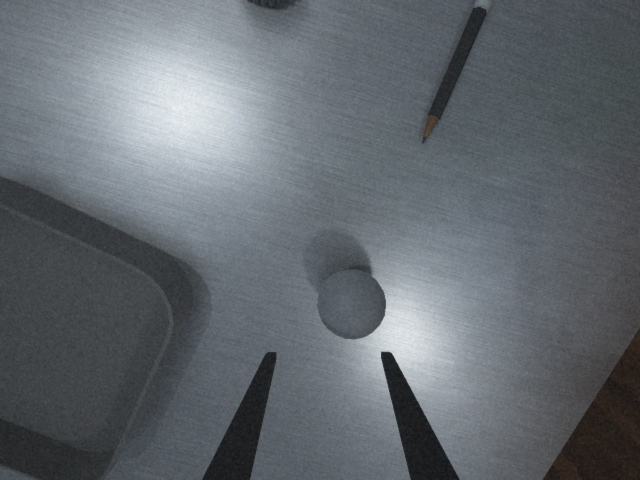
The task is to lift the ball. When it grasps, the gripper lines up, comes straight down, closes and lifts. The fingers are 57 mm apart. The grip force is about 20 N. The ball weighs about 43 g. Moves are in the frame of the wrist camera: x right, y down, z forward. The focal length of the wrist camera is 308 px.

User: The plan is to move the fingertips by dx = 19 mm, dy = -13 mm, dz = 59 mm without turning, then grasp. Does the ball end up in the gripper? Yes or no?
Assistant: Yes

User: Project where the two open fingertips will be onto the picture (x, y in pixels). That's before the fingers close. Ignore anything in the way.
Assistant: [313, 306] and [390, 306]

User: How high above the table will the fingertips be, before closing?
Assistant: 31 mm

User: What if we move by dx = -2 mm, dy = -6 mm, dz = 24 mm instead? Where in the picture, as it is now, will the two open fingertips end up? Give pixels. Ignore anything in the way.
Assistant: [278, 331] and [369, 331]

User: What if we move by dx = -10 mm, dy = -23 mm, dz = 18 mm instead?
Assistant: [263, 306] and [358, 305]

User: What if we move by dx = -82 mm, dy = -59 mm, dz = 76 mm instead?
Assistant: [186, 244] and [258, 243]

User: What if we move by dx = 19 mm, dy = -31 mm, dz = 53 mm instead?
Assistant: [313, 284] and [392, 283]
